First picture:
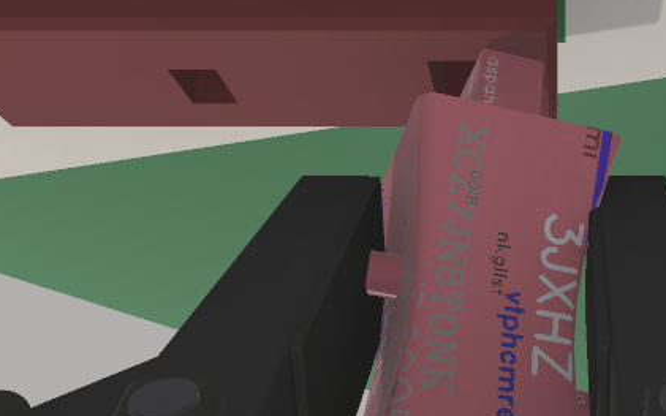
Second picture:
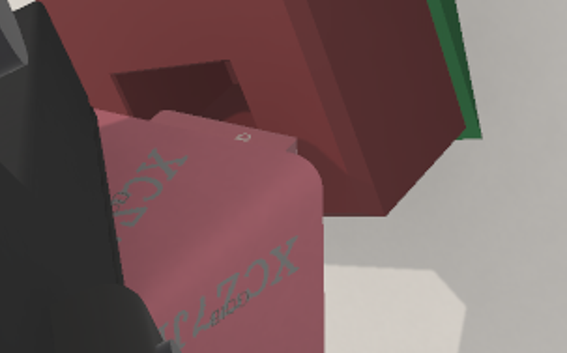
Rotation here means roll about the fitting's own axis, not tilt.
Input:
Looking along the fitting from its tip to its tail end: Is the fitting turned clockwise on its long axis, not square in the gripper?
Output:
no

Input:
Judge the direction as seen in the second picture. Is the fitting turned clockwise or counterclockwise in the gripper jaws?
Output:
clockwise

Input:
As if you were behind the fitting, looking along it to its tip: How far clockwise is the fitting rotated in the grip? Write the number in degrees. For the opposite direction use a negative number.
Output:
18
